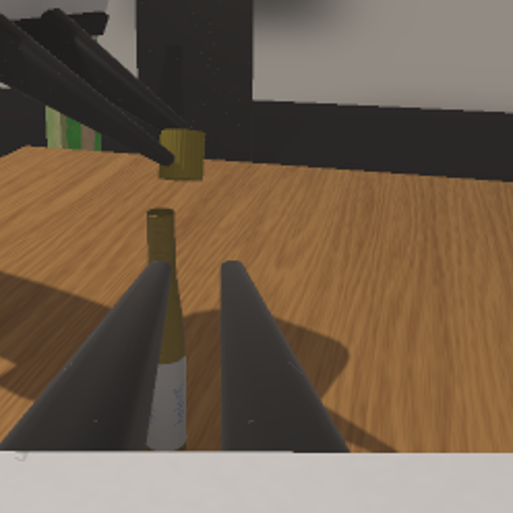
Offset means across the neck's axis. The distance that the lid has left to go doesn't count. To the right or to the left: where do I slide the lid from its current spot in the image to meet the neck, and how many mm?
To the left, 8 mm
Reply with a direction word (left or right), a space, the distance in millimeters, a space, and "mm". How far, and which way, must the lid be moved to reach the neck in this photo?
left 8 mm
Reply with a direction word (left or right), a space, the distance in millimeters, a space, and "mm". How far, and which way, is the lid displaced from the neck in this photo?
right 8 mm
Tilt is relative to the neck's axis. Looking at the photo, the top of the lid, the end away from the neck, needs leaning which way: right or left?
left
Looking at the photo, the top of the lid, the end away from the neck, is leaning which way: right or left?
right
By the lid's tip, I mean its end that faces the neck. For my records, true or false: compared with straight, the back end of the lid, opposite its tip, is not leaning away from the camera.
False
